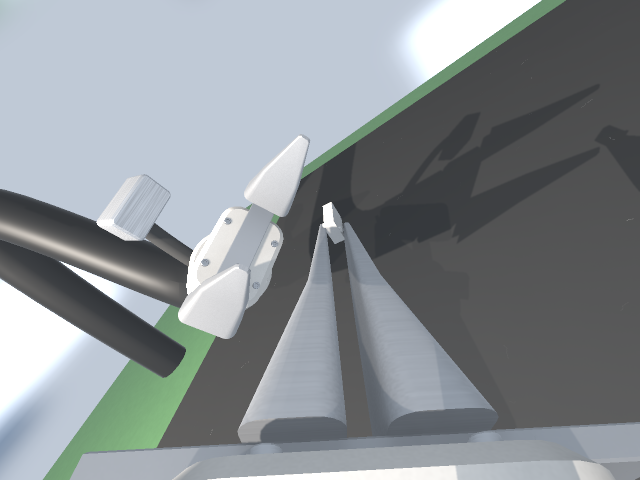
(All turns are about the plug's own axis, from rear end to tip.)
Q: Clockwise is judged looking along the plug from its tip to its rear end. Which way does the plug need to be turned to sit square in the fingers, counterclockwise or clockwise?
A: counterclockwise

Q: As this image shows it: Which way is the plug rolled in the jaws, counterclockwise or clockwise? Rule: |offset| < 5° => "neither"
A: counterclockwise

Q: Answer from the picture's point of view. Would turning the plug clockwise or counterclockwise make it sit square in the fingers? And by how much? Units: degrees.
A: 28° clockwise

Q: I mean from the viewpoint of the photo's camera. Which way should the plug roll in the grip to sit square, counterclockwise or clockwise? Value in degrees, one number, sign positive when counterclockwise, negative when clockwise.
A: -28
